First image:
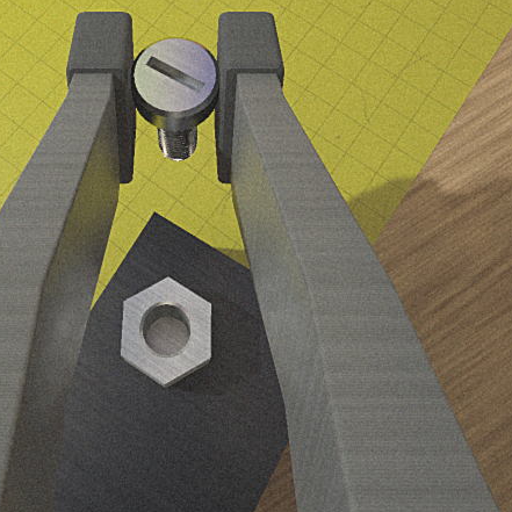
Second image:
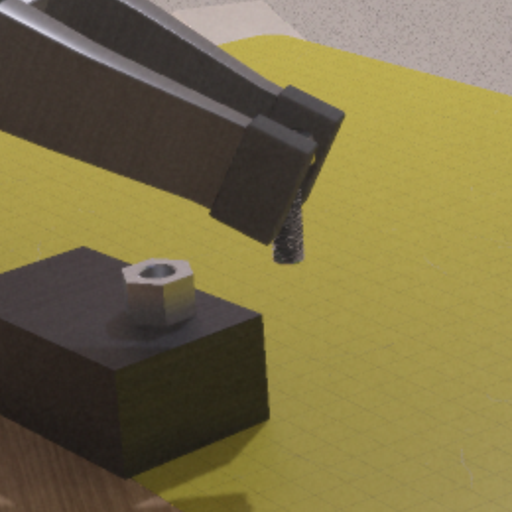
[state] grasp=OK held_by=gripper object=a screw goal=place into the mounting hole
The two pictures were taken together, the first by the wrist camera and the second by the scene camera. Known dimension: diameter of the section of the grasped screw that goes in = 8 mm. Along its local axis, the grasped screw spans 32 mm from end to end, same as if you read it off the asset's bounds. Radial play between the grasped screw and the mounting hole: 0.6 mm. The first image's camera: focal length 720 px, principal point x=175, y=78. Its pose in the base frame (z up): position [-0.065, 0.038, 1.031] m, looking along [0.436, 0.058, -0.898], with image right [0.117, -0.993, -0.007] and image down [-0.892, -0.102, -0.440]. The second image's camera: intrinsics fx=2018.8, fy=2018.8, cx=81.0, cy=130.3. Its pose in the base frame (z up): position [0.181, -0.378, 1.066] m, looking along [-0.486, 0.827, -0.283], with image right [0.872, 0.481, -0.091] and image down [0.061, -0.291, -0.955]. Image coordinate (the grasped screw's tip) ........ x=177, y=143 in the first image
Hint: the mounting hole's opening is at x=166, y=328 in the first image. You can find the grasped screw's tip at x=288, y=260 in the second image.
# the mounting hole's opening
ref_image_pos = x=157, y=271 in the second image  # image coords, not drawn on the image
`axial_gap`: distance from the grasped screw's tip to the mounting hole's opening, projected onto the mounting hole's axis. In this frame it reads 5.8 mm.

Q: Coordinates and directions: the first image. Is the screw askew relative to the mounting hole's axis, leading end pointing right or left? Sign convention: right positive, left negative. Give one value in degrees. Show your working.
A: Leading end at x=177, y=143
30 mm back along its center line: x=175, y=78
If it were straight, that would be at x=177, y=79
The difference has a component of 1.9 px left
At about 5.93 px/mm, that's 1.9 / 5.93 = 0.3 mm
Its rear end leans asin(0.3 / 30) = 1° that way, so its leading end points right
Answer: +1

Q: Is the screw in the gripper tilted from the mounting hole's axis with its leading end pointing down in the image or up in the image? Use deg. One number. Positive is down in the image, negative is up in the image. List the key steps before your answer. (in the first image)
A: Leading end at x=177, y=143
30 mm back along its center line: x=175, y=78
If it were straight, that would be at x=177, y=79
The difference has a component of 1.1 px up in the image
At about 5.33 px/mm, that's 1.1 / 5.33 = 0.2 mm
Its rear end leans asin(0.2 / 30) = 0° that way
Answer: 0

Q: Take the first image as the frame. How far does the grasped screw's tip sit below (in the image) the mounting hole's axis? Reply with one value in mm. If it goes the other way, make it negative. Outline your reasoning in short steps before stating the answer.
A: Leading end at x=177, y=143, mounting hole at x=166, y=328
Gap along the axis ≈ 5.8 mm
Pushed straight in, it lands at x=177, y=153
Its miss has a component of 175.0 px up in the image
Scale that way ≈ 4.92 px/mm
Offset = 175.0 / 4.92 = 35.6 mm
Answer: -35.6

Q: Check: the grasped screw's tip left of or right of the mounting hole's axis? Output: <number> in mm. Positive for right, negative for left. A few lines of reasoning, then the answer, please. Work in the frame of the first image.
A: Leading end at x=177, y=143, mounting hole at x=166, y=328
Gap along the axis ≈ 5.8 mm
Pushed straight in, it lands at x=177, y=153
Its miss has a component of 11.1 px right
Scale that way ≈ 4.94 px/mm
Offset = 11.1 / 4.94 = 2.2 mm
Answer: +2.2
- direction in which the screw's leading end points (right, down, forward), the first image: [0.02, 0.45, 0.90]
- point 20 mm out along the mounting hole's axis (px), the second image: x=150, y=196
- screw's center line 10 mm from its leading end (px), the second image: x=286, y=221
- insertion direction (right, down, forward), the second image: [0.09, 0.95, 0.28]
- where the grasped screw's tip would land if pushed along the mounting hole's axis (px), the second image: x=290, y=282
